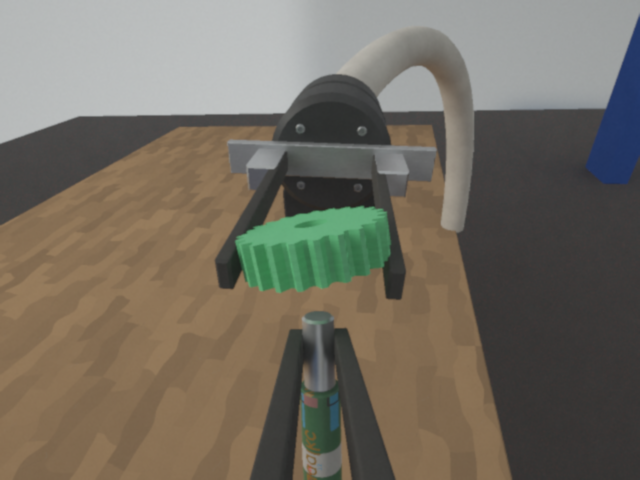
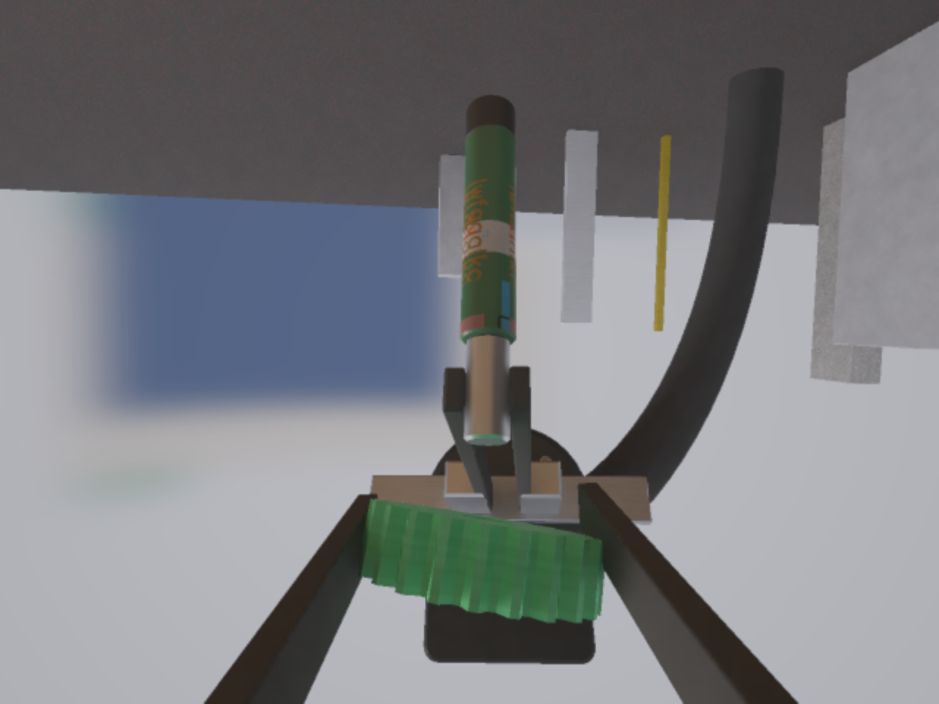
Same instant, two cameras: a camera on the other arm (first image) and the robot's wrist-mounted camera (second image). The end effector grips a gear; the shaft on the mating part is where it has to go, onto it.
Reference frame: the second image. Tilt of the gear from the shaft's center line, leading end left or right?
Right
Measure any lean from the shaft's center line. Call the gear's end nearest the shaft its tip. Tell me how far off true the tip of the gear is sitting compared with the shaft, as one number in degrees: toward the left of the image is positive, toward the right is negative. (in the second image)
-8°
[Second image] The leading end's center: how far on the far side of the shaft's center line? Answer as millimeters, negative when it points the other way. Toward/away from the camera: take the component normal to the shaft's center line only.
-4.3
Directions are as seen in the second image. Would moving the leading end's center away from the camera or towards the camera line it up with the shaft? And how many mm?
Away, 4.3 mm
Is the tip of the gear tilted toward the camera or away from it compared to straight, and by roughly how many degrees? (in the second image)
Toward the camera, 4°
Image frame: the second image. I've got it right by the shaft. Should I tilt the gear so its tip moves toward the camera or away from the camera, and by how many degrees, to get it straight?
Tip away from the camera, 4°
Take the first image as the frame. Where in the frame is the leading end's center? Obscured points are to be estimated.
[317, 262]
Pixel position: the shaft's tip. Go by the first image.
[317, 315]
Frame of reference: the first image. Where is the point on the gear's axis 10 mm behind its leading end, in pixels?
[312, 234]
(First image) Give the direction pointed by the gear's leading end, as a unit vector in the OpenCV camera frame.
[0.17, 0.96, 0.23]
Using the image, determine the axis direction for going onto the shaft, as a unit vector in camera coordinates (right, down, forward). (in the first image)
[0.03, 0.99, 0.17]
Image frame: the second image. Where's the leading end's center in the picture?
[487, 519]
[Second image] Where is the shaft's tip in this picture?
[487, 442]
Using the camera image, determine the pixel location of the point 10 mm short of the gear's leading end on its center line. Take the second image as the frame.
[479, 569]
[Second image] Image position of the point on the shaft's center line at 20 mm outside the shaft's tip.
[485, 534]
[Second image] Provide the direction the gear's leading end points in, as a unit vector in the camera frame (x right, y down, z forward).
[0.16, -0.95, 0.26]
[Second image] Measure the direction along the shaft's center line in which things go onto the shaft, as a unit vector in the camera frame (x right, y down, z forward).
[0.02, -0.94, 0.34]
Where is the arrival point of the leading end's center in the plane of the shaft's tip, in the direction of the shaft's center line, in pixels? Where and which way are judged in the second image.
[487, 438]
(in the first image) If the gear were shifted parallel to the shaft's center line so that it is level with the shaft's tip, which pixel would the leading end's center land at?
[319, 311]
